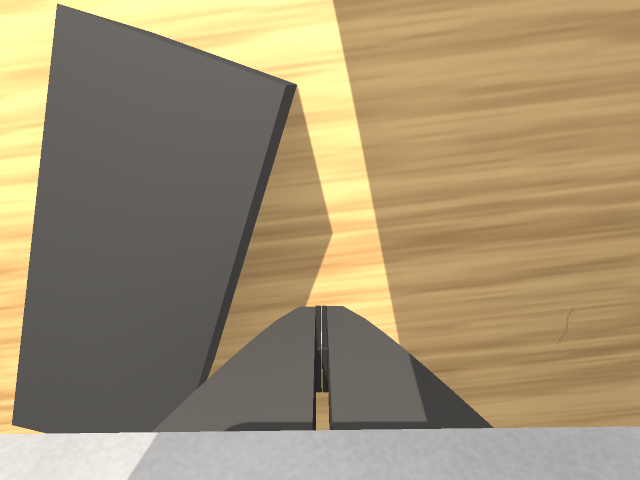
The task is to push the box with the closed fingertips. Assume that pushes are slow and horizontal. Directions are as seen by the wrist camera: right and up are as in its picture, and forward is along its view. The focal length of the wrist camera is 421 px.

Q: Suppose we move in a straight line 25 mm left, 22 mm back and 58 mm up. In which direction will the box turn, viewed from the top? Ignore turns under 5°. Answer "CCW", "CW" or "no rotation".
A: CCW

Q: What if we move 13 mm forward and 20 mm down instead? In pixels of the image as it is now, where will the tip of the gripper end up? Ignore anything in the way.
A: (321, 376)

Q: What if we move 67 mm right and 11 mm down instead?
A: (543, 359)

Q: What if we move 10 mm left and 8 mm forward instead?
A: (289, 319)
